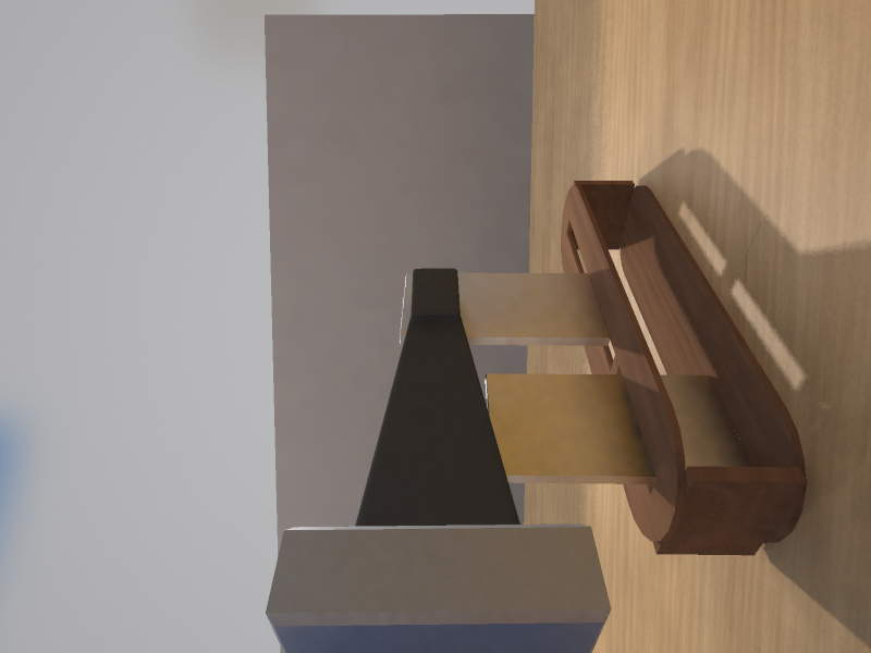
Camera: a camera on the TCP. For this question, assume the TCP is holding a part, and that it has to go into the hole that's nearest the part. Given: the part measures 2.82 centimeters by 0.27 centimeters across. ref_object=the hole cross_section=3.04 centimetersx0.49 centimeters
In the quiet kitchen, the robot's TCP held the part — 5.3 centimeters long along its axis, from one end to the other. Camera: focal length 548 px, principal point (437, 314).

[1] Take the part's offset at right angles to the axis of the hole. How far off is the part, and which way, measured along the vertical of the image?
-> 4.1 mm toward the top
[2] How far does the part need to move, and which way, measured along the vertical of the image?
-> 4.1 mm toward the bottom
